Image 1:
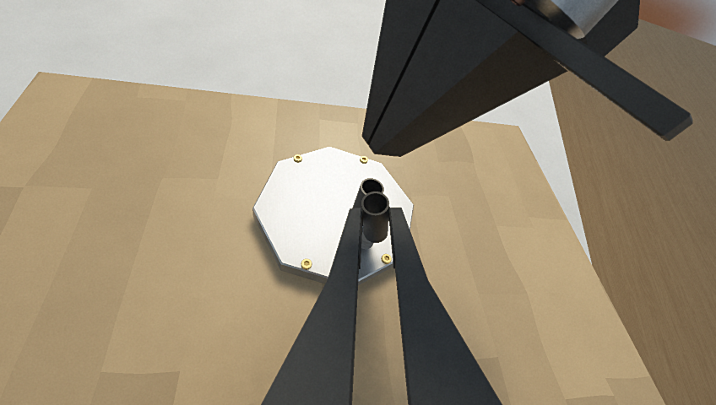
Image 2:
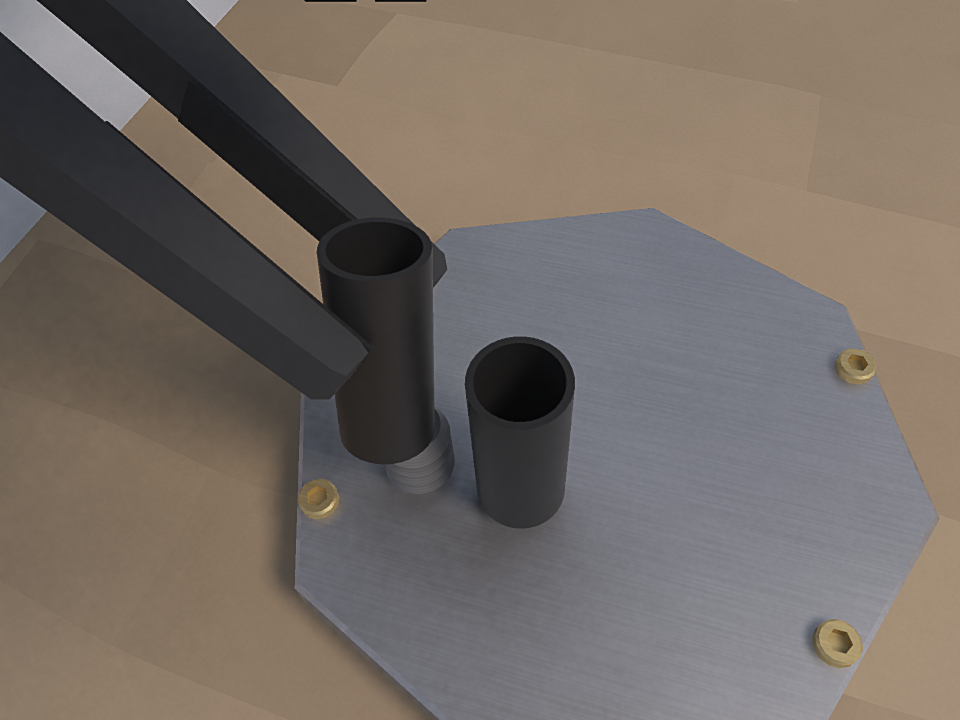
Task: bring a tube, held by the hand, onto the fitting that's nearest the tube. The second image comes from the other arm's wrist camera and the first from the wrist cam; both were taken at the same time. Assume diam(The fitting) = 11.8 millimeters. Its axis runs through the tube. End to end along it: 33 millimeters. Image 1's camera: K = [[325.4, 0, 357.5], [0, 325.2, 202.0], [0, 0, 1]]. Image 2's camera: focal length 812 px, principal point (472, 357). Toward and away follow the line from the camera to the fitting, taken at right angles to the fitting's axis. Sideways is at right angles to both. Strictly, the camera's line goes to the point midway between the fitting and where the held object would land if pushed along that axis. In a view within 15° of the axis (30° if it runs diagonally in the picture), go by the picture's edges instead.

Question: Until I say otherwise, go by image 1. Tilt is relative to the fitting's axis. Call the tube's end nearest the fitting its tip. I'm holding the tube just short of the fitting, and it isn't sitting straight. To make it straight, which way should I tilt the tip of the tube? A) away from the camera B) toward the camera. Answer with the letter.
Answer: B

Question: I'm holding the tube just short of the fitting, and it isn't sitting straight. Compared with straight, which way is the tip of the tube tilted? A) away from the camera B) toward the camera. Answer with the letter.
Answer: A

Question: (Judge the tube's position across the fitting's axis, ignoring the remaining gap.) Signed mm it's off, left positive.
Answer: -3.9 mm

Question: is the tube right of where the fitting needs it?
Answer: yes

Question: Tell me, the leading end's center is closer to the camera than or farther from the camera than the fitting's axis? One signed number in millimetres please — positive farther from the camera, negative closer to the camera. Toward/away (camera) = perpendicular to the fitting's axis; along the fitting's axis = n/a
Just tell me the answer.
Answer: -0.4

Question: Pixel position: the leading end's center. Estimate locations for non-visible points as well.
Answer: (376, 232)

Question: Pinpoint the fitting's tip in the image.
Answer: (369, 230)

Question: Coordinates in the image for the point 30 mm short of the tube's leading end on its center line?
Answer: (375, 206)

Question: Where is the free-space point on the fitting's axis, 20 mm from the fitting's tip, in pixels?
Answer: (378, 213)

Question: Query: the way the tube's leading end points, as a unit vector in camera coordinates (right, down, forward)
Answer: [0.06, 0.53, 0.85]

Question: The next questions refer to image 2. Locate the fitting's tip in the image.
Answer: (411, 424)

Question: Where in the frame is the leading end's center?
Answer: (387, 429)

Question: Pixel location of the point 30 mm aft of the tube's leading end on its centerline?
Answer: (376, 267)

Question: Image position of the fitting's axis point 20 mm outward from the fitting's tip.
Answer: (394, 353)

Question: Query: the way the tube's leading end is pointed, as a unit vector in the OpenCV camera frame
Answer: [-0.02, 0.75, 0.66]

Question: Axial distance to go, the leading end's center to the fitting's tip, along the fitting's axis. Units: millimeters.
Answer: 2.4 mm

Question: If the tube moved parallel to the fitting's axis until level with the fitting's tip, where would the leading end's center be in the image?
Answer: (389, 437)

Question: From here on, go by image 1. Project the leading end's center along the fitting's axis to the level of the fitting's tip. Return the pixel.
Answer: (375, 234)
